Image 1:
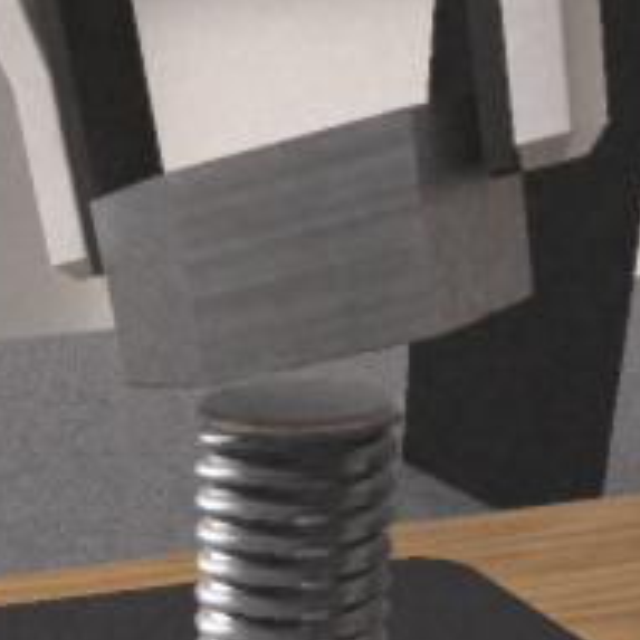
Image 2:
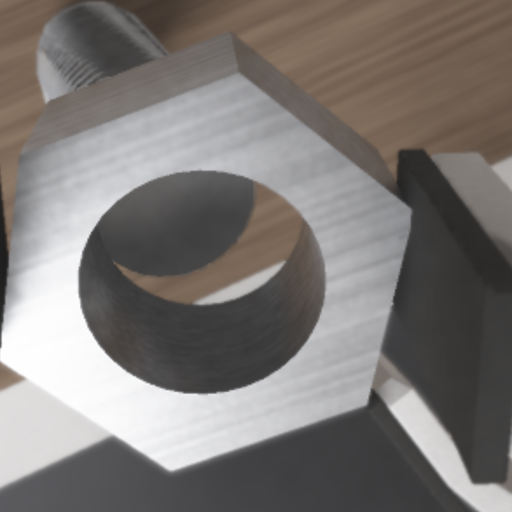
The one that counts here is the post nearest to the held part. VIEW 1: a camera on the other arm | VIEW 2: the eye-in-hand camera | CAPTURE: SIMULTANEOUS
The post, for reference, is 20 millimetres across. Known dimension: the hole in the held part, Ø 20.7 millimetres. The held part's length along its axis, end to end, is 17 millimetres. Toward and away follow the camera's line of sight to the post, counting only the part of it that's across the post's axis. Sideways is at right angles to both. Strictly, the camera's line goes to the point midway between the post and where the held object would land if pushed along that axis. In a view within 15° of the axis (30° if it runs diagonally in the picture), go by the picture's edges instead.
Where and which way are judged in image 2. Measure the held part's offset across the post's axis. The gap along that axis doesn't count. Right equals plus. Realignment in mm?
-2 mm

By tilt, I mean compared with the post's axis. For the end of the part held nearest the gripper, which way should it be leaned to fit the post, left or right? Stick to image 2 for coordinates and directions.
right
